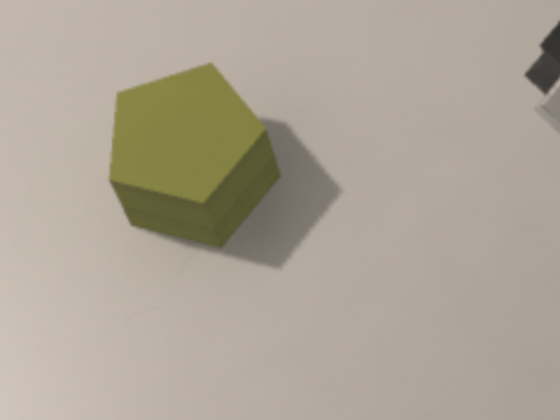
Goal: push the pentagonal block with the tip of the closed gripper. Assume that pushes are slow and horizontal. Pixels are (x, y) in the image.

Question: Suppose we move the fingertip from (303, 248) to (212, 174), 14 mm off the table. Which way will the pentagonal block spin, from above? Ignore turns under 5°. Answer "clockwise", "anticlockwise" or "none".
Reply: none
